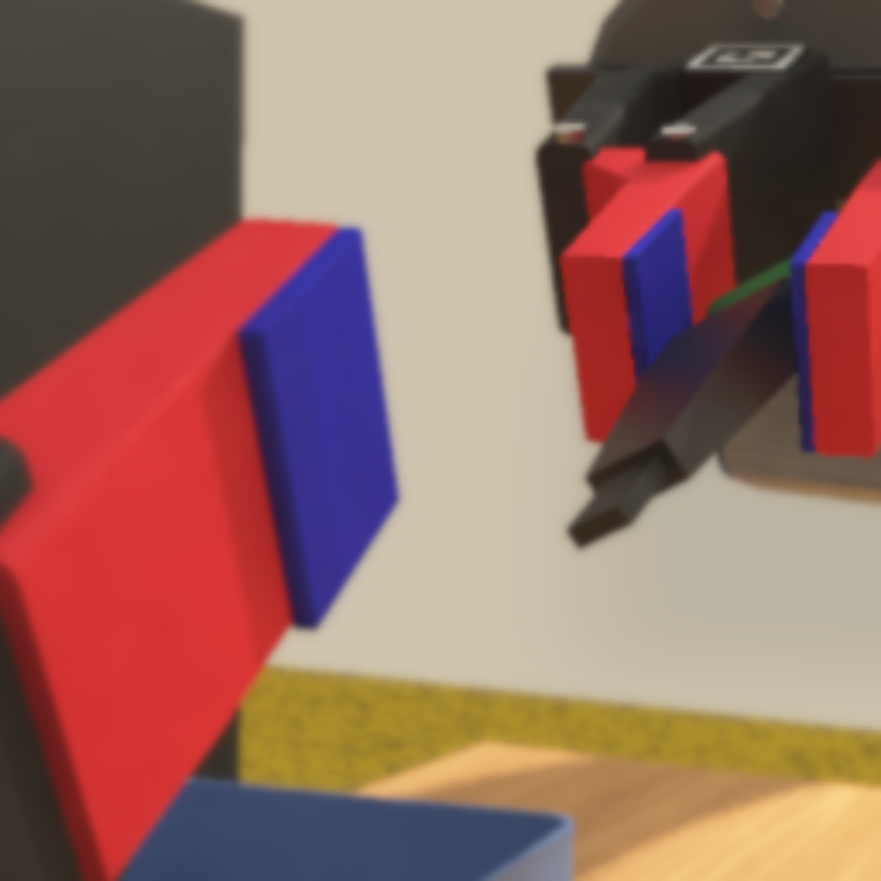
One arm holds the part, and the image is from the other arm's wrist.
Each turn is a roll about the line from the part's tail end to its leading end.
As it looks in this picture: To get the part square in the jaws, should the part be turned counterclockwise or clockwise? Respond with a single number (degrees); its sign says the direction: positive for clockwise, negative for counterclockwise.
29.1

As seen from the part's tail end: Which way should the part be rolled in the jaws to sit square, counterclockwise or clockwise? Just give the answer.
counterclockwise

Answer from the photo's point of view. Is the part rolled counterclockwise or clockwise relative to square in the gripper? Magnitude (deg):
counterclockwise, 29.1 degrees

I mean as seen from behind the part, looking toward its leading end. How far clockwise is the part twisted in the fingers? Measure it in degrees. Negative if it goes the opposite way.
29.1

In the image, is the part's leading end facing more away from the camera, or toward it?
toward
